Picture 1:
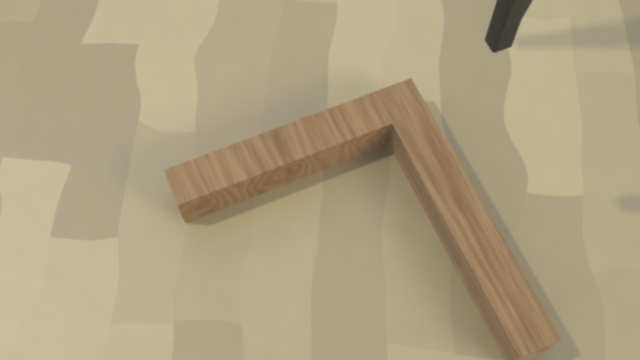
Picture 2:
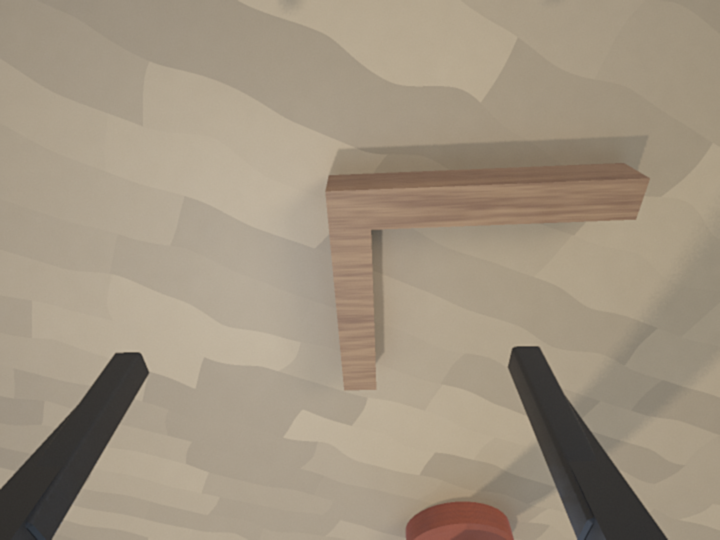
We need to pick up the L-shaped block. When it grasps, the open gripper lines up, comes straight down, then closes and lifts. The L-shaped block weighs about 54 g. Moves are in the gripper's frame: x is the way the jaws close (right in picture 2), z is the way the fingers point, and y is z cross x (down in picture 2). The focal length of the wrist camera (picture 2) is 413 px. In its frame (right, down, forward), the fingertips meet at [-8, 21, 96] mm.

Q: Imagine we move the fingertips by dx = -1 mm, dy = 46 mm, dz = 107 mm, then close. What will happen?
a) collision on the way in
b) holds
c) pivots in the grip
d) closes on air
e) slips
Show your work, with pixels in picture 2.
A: Open fingertips: [264, 276] and [428, 273]
Their height above the table: 8 mm
Way in: clear.
The fingers overlap it by 13 mm from their tips.
Width at the pads: 18 mm
Once gripped, the pads press on it head-on.
Weight: about 54 g
Center of mass: [419, 249], 35 mm horizontally from the middle of where it's gripped
The pads can hold that.
Answer: b

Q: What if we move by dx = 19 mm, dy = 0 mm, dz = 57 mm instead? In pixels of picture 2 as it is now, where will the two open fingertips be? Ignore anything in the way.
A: [273, 243] and [515, 238]

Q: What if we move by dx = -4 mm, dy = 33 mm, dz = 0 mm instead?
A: [169, 449] and [474, 446]

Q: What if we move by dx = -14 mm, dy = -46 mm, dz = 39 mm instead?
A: [107, 122] and [437, 114]

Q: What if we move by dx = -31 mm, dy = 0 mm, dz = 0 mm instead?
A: [15, 364] and [372, 358]

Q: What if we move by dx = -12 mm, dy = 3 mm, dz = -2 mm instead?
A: [94, 379] and [456, 374]

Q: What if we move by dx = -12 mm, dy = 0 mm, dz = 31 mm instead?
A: [154, 286] and [437, 281]

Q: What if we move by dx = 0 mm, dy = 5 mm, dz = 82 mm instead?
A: [239, 225] and [446, 221]

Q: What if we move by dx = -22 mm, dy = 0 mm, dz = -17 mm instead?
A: [1, 426] and [423, 421]
